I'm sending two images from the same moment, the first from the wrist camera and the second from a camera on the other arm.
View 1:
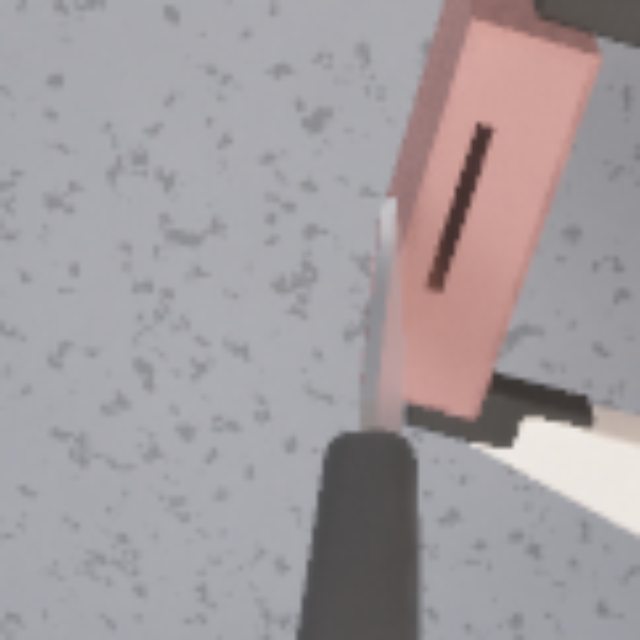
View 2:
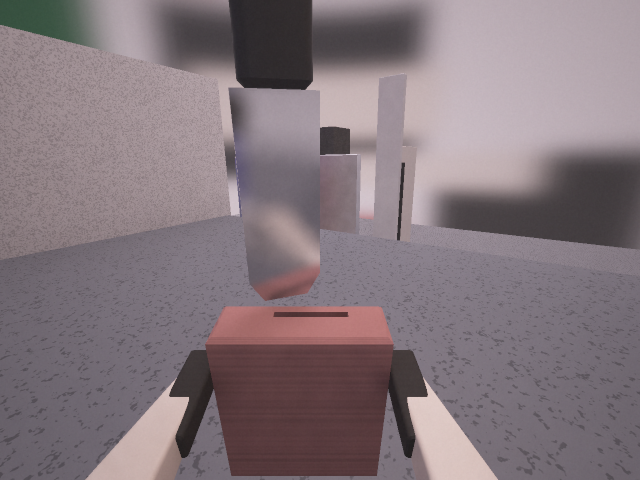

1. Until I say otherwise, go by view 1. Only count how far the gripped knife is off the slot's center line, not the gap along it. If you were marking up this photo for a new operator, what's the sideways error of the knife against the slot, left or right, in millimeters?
Left, 8.7 mm

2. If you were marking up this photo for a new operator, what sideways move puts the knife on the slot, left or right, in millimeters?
Right, 8.7 mm

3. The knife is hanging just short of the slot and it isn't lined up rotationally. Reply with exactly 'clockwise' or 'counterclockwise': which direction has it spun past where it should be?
counterclockwise

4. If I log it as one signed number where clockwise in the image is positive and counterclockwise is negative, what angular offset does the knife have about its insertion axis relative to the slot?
-19°

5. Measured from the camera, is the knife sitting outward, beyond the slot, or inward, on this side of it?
Outward

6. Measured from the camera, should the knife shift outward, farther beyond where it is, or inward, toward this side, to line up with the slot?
Inward

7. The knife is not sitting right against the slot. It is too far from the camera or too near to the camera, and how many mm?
Too far from the camera, by 7.1 mm.
